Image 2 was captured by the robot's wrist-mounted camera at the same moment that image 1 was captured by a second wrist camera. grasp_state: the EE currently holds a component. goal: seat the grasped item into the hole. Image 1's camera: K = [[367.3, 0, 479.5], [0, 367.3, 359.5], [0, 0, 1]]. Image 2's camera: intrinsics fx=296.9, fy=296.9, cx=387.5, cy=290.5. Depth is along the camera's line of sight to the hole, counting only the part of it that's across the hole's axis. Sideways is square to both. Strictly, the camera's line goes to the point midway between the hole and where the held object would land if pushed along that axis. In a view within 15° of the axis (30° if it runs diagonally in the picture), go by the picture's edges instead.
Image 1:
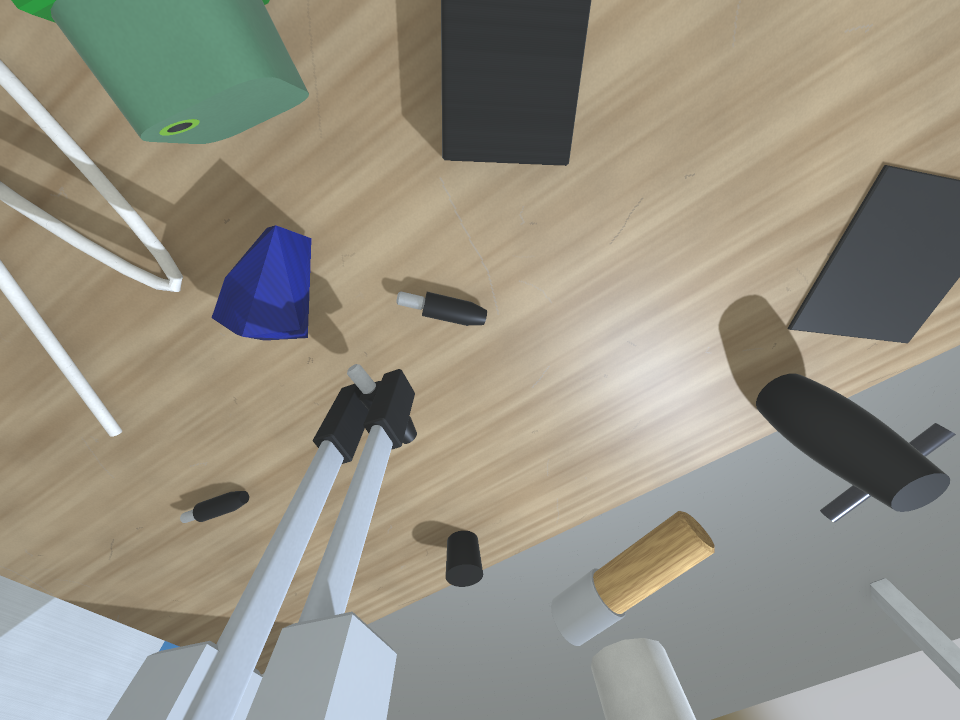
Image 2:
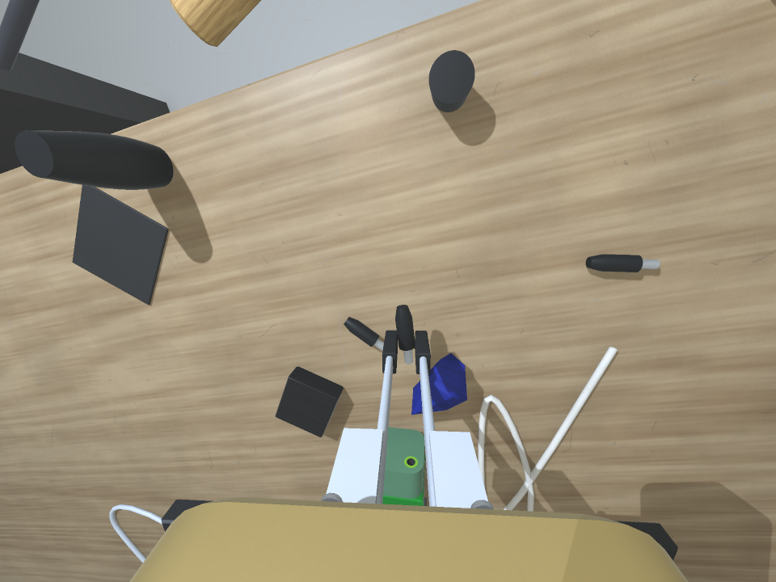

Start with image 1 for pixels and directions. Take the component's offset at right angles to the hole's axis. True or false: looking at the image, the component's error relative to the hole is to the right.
True
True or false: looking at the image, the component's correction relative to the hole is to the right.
False
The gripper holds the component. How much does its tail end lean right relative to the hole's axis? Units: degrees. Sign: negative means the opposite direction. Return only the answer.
6
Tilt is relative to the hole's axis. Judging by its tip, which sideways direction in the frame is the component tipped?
Left
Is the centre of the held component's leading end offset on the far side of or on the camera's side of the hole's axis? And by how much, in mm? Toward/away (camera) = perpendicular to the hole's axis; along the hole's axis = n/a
1.0 mm to the far side
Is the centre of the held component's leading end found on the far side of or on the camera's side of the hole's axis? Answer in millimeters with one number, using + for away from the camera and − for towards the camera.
1.0
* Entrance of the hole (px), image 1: (179, 127)
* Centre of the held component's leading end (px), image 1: (352, 367)
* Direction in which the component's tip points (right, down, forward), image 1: [-0.46, -0.76, -0.47]
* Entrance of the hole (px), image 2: (411, 461)
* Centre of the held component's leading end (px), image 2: (409, 362)
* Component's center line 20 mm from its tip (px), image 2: (405, 333)
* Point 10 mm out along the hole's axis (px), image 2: (411, 450)
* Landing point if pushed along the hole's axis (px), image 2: (408, 459)
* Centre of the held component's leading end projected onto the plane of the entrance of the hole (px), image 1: (191, 124)
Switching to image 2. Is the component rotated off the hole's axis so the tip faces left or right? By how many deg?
6° right
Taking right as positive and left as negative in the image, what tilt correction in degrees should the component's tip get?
-6°
